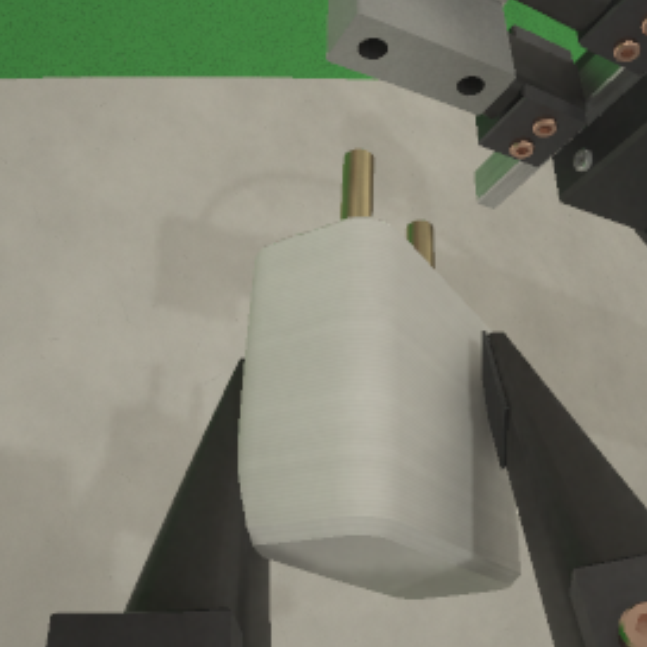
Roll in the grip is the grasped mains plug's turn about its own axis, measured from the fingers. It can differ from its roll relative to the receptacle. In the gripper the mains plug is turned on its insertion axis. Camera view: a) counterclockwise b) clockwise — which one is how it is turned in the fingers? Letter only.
a
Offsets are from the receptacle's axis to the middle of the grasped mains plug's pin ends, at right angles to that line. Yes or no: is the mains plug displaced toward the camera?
No
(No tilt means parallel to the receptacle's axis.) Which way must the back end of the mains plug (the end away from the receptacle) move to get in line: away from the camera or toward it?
Away from the camera
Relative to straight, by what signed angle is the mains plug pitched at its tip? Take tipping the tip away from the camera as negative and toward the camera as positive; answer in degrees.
-1.9°
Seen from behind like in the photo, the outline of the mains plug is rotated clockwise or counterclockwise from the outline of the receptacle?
clockwise
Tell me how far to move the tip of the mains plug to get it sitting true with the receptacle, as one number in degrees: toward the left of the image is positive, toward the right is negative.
3.0°
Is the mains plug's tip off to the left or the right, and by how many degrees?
The right, 3.0°
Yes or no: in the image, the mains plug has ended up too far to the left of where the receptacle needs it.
Yes
